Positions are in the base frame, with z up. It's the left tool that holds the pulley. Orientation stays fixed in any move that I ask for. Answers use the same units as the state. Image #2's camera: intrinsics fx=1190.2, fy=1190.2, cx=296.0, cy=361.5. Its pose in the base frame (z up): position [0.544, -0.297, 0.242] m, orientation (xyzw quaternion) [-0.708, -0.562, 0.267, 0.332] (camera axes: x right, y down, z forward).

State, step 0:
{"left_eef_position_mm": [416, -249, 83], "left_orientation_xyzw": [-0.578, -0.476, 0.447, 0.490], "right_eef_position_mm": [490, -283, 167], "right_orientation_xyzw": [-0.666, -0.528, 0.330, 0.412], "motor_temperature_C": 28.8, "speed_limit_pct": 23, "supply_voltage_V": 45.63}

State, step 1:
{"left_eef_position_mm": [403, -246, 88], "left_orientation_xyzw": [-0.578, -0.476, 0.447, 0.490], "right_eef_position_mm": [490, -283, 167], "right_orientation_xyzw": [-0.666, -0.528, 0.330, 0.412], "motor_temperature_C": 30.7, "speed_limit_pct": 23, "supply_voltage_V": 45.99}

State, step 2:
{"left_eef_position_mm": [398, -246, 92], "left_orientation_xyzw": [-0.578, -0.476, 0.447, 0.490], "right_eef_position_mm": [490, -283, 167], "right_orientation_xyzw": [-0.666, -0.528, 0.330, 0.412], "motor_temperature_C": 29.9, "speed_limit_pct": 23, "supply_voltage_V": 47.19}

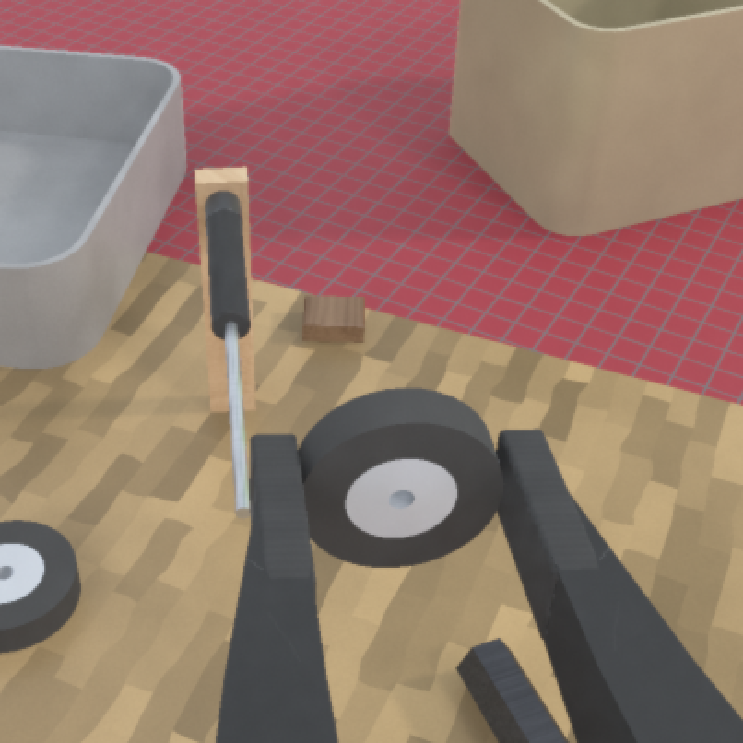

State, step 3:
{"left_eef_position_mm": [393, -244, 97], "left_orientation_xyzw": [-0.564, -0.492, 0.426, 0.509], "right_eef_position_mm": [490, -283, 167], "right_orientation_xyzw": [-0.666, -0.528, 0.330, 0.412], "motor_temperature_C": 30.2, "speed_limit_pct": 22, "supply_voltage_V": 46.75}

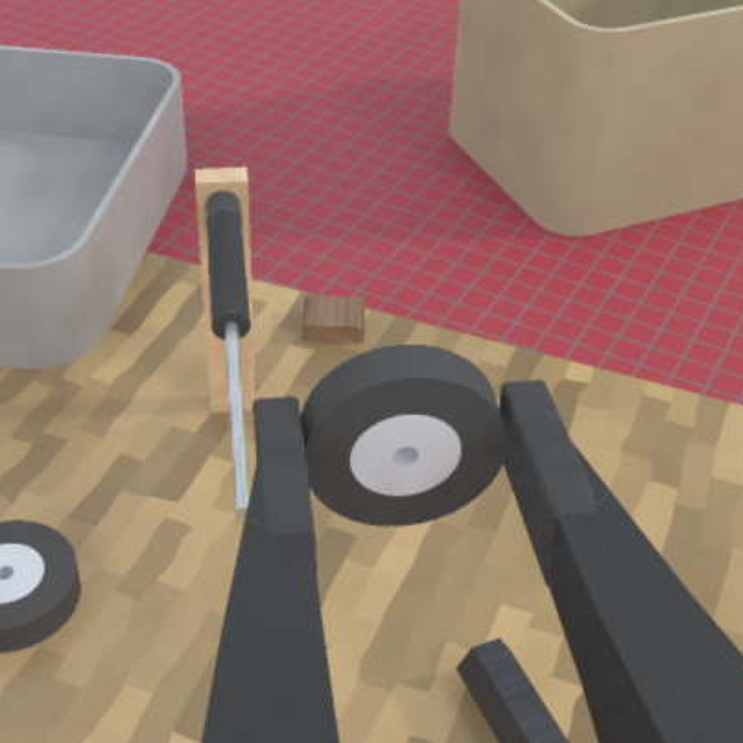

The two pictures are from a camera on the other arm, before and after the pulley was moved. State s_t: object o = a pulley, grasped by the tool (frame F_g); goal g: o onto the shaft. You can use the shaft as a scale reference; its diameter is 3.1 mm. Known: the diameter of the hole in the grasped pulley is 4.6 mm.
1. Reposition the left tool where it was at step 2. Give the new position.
[398, -246, 92]
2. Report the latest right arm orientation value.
[-0.666, -0.528, 0.330, 0.412]
